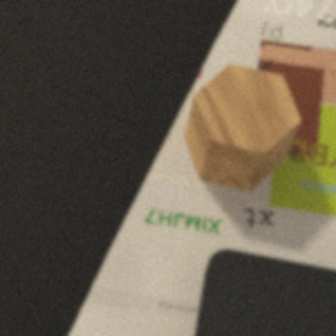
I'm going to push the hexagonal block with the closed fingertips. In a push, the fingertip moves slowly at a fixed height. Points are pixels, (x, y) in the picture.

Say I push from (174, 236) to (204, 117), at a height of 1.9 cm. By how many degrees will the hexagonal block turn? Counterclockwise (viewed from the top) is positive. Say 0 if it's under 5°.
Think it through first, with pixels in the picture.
In the picture, it goes mostly up.
The center of mass is at (240, 128).
The push's line passes left of the center of mass.
Pushing up, left of the center of mass, turns it clockwise.
Answer: -39
